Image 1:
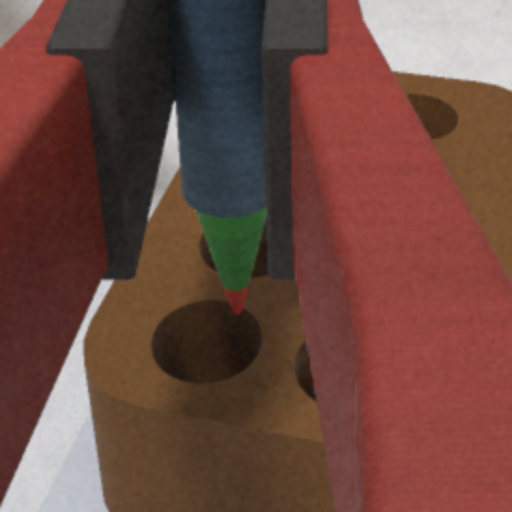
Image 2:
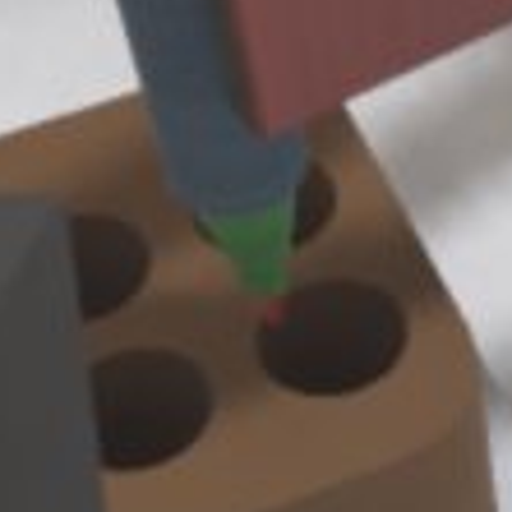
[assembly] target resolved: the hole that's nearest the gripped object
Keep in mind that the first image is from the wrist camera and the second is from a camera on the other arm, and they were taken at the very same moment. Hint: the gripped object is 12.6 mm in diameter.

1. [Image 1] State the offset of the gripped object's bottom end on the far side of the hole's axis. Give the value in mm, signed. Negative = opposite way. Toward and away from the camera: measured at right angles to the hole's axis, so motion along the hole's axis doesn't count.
3.2
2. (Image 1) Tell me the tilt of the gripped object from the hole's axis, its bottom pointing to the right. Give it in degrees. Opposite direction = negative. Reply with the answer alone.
0
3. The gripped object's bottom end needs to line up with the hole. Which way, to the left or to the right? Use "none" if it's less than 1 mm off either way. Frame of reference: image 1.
Left
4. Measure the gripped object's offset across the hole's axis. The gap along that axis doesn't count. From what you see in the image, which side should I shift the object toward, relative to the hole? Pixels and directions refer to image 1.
The left
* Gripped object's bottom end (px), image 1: (237, 310)
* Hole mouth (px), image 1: (206, 339)
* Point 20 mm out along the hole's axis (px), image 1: (199, 223)
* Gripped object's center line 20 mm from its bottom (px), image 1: (231, 194)
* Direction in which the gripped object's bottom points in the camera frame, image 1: [0.00, 0.88, 0.47]
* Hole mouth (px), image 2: (331, 336)
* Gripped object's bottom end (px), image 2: (275, 320)
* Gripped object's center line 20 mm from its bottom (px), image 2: (239, 176)
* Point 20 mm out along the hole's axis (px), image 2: (301, 194)
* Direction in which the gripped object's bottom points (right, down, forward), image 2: [0.02, 0.61, 0.79]
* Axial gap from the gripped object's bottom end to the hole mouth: 1.6 mm
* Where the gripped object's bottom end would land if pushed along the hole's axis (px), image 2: (277, 331)
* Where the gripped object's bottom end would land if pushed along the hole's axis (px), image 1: (237, 319)
